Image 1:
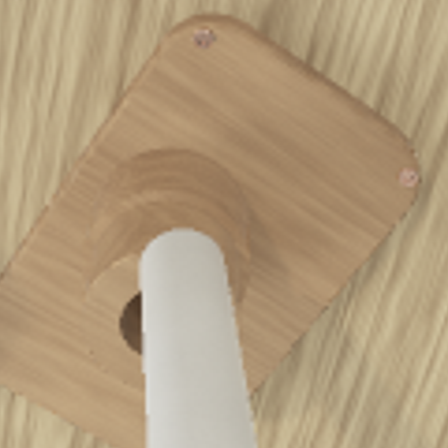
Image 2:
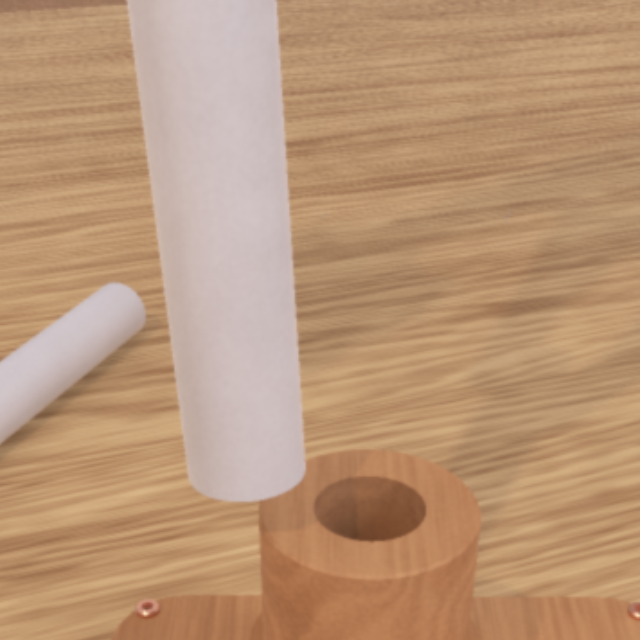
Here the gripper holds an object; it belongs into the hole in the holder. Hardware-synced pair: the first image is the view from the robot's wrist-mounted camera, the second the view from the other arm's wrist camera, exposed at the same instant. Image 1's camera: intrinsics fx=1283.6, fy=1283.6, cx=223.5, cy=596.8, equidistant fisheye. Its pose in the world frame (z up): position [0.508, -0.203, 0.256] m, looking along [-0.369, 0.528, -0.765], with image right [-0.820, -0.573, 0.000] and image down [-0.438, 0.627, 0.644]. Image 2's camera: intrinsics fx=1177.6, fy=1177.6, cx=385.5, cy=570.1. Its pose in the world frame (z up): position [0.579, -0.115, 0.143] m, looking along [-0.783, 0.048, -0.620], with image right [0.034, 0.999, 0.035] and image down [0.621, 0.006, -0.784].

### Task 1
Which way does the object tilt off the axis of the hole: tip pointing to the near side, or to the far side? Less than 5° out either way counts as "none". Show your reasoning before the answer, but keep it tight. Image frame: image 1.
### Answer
If it were straight, the object would be seen about 25° from end-on
It's seen about 25° from end-on
Its back end leans 25 - 25 = 0°
=> none
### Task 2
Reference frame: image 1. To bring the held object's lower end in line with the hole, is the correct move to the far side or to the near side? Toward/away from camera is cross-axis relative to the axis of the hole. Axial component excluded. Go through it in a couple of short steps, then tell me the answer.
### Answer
Image 1: tip at (182, 267), hole at (160, 324)
Image 2: tip at (247, 471), hole at (370, 507)
Let g be the gap along the axis, d the offset away from image 1's camera, and s the offset to the right in image 1
s ≈ 2.9 mm
In image 1 it looks -9.6 mm out along the axis: 0.47 g + 0.88 d - 0.01 s = -9.6
In image 2 it looks 3.9 mm out along the axis: 0.82 g + 0.31 d + 0.49 s = 3.9
Solving: g = 8.9 mm, d = -15.7 mm
=> Far side
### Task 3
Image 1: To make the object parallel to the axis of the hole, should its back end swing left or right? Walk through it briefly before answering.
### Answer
Tip at (182, 267)
50 mm back along its center line: (200, 429)
If it were straight, that would be at (171, 432)
The difference has a component of 28.1 px right
At about 7.68 px/mm, that's 28.1 / 7.68 = 3.7 mm
Its back end leans asin(3.7 / 50) = 4° that way, so its tip points left
=> Left
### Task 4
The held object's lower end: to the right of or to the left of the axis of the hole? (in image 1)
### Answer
Right
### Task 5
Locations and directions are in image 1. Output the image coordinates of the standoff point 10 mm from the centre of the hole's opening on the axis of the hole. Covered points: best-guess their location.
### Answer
(158, 352)
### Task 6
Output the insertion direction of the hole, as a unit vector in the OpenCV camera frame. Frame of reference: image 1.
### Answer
[0.00, -0.64, 0.76]
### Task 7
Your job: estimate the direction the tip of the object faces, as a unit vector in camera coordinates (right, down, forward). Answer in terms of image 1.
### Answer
[-0.07, -0.64, 0.77]
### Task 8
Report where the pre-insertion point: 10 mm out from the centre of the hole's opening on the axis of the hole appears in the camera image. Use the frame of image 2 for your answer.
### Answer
(372, 440)
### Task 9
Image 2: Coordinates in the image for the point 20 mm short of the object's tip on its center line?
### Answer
(232, 311)
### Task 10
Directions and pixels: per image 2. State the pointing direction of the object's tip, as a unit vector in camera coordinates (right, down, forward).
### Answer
[0.01, 0.82, 0.58]
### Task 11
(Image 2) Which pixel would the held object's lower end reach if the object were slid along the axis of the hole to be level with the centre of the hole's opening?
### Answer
(249, 531)
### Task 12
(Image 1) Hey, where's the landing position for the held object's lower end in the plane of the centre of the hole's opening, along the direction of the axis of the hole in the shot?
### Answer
(183, 245)
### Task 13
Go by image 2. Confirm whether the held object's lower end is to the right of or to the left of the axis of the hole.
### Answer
Left
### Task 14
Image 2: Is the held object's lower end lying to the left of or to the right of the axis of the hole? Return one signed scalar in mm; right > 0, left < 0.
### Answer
-15.0
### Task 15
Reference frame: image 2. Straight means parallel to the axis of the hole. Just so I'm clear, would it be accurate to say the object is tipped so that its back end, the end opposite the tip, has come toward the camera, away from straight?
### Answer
No
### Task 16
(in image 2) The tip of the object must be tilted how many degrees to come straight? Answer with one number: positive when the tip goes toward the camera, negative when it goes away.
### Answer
-3°
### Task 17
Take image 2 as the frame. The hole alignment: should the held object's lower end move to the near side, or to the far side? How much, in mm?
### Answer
4.9 mm to the far side
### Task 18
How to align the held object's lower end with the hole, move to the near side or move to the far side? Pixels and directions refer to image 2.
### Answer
Far side
